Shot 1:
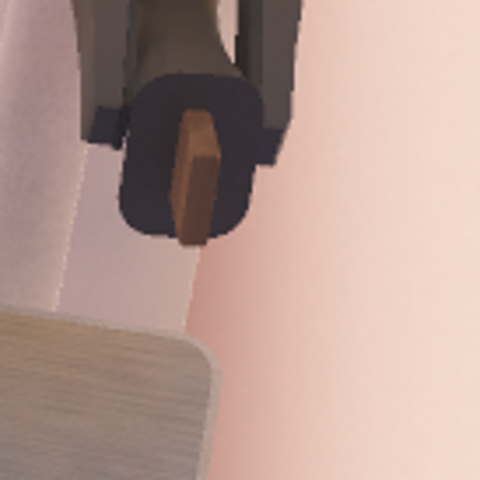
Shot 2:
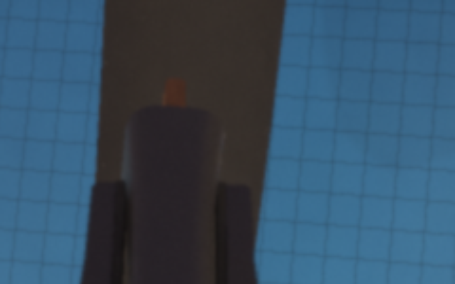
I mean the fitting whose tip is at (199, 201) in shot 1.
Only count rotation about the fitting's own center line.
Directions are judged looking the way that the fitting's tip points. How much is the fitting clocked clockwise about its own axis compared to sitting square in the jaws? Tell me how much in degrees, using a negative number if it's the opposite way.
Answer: 4.5
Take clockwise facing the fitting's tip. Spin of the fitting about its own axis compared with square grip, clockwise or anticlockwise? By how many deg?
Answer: 4.5° anticlockwise
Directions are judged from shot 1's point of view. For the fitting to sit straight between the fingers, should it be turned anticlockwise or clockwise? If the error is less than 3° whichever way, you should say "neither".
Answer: Clockwise
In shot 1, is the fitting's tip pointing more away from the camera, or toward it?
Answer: Toward
